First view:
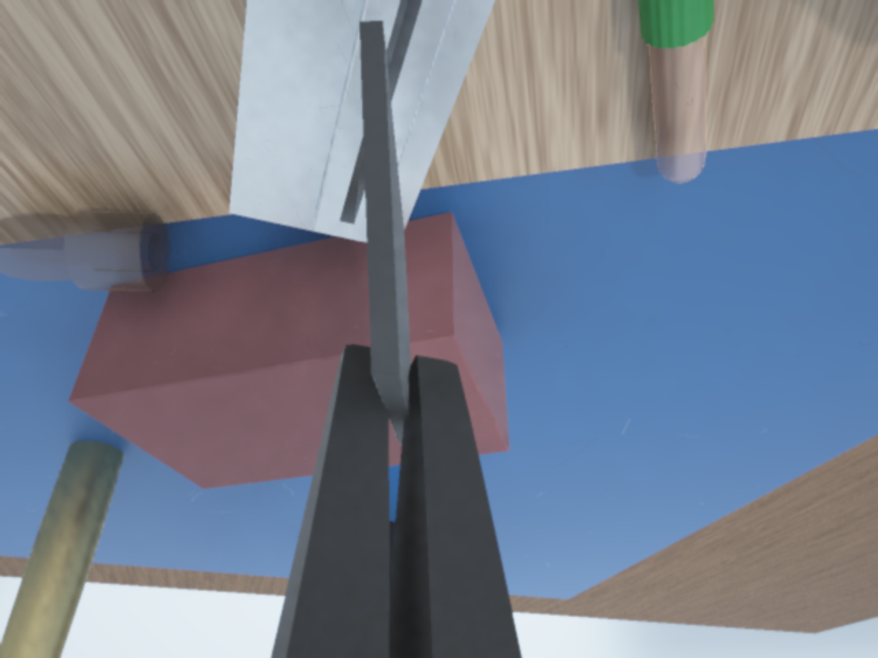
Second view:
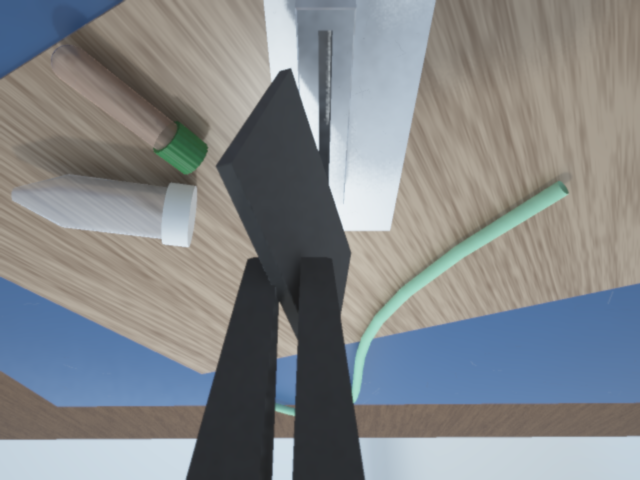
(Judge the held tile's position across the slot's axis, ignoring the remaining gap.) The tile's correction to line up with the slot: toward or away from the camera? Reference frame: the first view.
Away
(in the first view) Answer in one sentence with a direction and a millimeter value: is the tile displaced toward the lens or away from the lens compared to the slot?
It is displaced 4.4 mm toward the lens.
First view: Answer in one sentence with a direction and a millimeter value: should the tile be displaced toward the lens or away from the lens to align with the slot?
It should be displaced 4.4 mm away from the lens.
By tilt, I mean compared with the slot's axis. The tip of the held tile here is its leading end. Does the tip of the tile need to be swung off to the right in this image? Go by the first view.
Yes.
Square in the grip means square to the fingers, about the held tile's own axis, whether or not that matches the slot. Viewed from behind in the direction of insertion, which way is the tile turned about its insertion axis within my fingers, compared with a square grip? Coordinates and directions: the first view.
Anticlockwise
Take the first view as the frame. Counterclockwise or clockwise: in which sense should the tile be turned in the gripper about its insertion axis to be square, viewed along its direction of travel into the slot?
Clockwise
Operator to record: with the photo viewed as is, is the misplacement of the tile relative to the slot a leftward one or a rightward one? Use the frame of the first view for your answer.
Rightward
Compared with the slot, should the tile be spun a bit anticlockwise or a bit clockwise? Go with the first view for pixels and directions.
clockwise
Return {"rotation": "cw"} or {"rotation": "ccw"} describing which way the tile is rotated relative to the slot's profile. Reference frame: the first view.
{"rotation": "ccw"}
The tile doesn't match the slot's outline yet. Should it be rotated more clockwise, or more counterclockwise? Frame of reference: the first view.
It should be rotated more clockwise.
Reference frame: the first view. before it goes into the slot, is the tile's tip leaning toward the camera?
yes
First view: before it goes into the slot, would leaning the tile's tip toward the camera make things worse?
yes
